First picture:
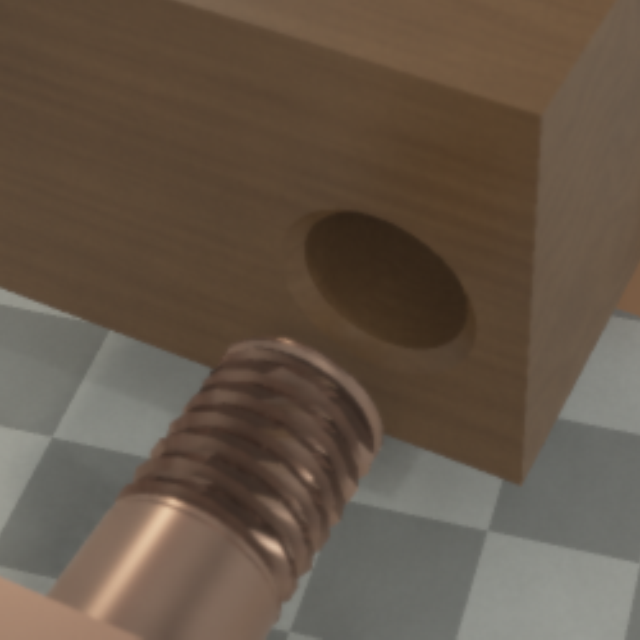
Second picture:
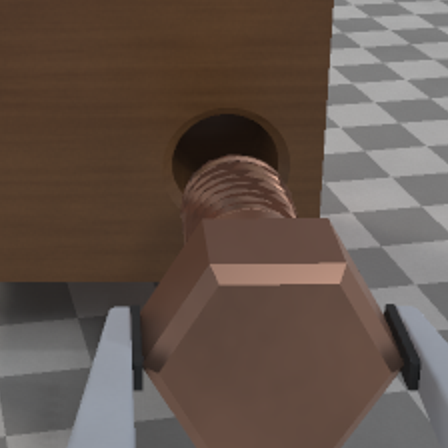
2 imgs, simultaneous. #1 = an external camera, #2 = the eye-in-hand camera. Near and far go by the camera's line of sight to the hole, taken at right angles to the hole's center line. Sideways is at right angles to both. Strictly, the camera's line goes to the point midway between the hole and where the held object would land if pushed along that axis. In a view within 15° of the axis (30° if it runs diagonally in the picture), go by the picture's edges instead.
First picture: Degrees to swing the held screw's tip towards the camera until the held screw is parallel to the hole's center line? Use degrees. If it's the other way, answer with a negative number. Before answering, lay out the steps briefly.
If it were straight, the held screw would be seen about 58° from end-on
It's seen about 58° from end-on
Its tail end leans 58 - 58 = 0°
Answer: 0
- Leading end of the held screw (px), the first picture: x=304, y=399
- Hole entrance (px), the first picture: x=376, y=293
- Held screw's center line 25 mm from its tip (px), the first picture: x=176, y=588
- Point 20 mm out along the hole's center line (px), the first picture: x=289, y=423
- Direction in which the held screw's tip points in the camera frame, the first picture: [0.39, -0.57, 0.72]
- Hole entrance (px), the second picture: x=226, y=167
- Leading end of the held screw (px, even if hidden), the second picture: x=234, y=203
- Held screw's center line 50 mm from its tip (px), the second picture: x=270, y=356
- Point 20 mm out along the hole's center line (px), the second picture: x=236, y=212
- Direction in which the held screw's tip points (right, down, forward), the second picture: [0.01, -0.36, 0.93]
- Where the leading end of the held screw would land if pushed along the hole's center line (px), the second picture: x=226, y=166
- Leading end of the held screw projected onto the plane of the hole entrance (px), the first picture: x=376, y=292
